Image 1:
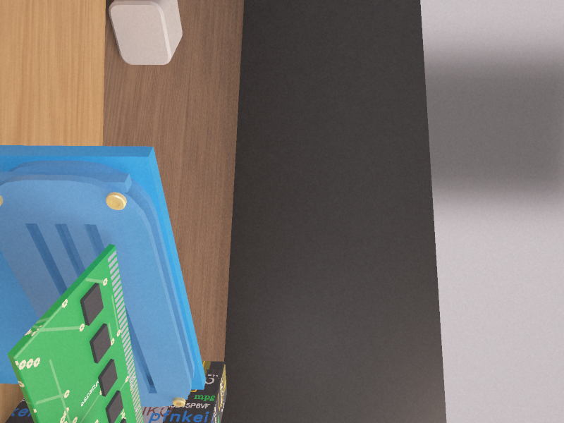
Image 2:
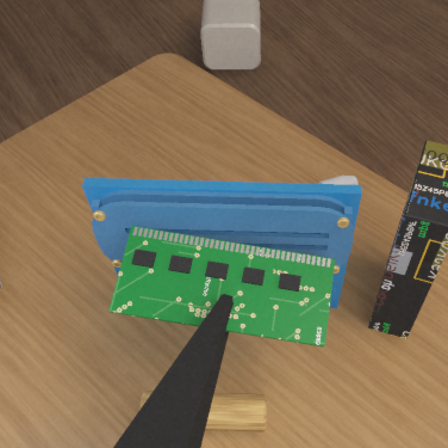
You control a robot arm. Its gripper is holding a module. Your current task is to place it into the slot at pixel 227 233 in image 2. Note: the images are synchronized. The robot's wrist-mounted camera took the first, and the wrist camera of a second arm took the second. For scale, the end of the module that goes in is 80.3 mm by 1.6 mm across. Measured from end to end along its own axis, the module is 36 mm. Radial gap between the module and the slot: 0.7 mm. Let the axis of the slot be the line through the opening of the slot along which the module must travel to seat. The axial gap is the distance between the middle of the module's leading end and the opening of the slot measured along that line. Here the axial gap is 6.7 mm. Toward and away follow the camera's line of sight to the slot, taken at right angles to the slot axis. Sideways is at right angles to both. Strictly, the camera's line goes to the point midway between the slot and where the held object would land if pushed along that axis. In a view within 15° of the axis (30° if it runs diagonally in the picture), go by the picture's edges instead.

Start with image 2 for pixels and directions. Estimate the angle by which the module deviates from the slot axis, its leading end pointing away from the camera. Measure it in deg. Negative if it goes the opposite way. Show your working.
If it were straight, the module would be seen about 51° from end-on
It's seen about 64° from end-on
Its back end leans 64 - 51 = 13° away from the camera, so its leading end points toward the camera
So: -13

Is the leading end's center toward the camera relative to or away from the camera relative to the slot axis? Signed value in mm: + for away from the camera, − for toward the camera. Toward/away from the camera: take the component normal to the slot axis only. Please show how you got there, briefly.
Image 2: leading end at [233, 243], slot at [227, 233]
Image 1: leading end at [130, 349], slot at [127, 324]
Let g be the gap along the axis, d the offset away from image 2's camera, and s the offset to the right in image 2
s ≈ 2.9 mm
In image 2 it looks 3.5 mm out along the axis: 0.77 g + 0.64 d - 0.01 s = 3.5
In image 1 it looks 3.2 mm across the axis (right is positive): -0.95 d + 0.31 s = 3.2
Solving: g = 6.6 mm, d = -2.4 mm
So: -2.4

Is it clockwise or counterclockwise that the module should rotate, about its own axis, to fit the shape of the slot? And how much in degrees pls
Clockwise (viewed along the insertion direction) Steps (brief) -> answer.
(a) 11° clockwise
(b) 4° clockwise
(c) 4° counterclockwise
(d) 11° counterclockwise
Across its leading end, its midline runs from [136, 227] to [330, 258]
Matched to the slot, that would run from [138, 230] to [331, 255]
So it's rolled about 4° clockwise
So: c

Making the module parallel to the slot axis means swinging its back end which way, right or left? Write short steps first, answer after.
Leading end at [233, 243]
20 mm back along its center line: [224, 290]
If it were straight, that would be at [230, 285]
The difference has a component of 5.0 px left
At about 2.68 px/mm, that's 5.0 / 2.68 = 1.9 mm
Its back end leans asin(1.9 / 20) = 5° that way, so its leading end points right
So: Right

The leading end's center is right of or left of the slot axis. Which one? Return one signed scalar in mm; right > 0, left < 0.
2.9

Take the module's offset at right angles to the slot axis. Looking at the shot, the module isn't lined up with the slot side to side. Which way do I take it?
Left

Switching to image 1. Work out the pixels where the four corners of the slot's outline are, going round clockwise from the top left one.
[84, 225], [96, 225], [157, 392], [148, 392]

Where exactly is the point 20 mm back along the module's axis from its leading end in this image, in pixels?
[91, 407]

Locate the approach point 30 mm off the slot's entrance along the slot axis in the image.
[92, 421]

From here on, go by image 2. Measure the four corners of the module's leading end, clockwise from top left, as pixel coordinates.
[136, 226], [330, 258], [330, 259], [137, 228]

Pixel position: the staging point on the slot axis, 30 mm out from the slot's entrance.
[221, 295]

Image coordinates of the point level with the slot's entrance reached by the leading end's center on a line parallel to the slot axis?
[234, 229]

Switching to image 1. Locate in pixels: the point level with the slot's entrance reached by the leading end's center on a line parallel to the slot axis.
[136, 330]

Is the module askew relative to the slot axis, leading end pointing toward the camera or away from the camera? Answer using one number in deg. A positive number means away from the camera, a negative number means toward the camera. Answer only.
1
